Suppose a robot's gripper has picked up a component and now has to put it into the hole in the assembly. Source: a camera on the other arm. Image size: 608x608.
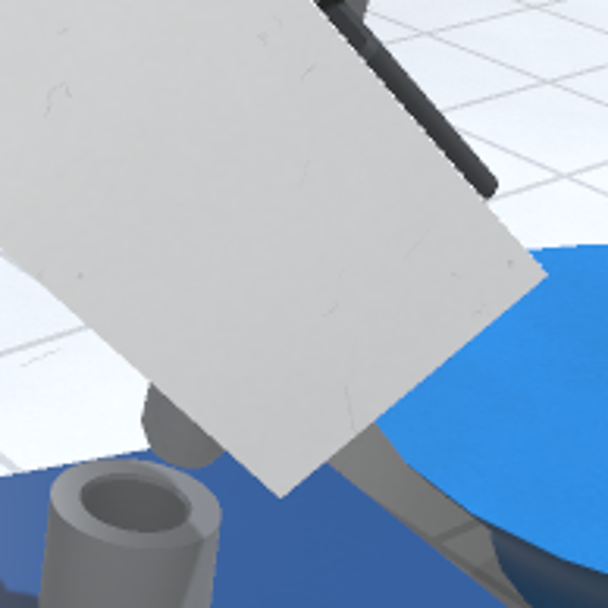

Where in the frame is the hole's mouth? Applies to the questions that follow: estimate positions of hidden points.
[135, 501]
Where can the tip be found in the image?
[182, 443]
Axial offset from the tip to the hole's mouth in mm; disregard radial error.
4.6 mm
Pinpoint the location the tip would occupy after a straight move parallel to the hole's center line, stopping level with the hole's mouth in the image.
[175, 503]
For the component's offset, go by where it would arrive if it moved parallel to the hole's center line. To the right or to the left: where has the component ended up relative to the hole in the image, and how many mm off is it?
To the right, 2.8 mm
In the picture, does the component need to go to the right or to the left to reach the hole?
It needs to go to the left.
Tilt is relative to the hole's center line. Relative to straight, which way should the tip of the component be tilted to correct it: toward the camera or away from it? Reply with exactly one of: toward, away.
toward
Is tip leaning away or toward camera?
away
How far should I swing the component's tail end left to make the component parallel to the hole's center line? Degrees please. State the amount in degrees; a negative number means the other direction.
6
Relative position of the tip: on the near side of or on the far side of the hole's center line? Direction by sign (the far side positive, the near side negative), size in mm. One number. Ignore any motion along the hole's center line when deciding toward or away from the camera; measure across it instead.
0.6
